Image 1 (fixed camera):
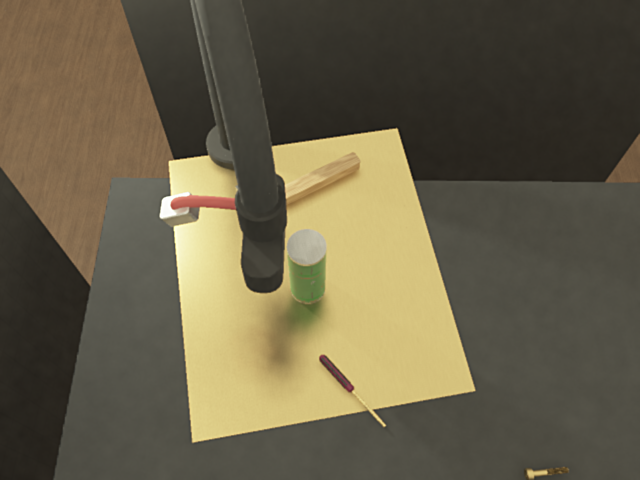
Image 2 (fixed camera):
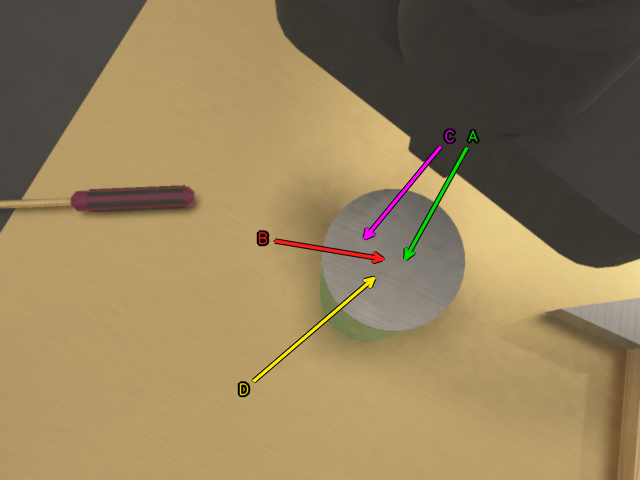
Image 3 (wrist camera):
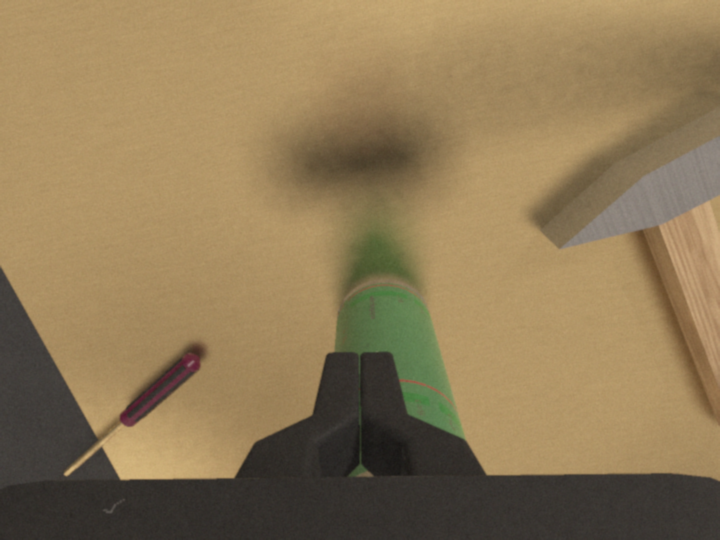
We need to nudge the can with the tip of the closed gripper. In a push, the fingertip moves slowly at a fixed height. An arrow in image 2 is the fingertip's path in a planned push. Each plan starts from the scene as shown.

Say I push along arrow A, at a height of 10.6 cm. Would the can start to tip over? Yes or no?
Yes

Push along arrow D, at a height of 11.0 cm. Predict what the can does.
It starts to tip over.

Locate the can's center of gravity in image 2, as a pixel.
(378, 279)
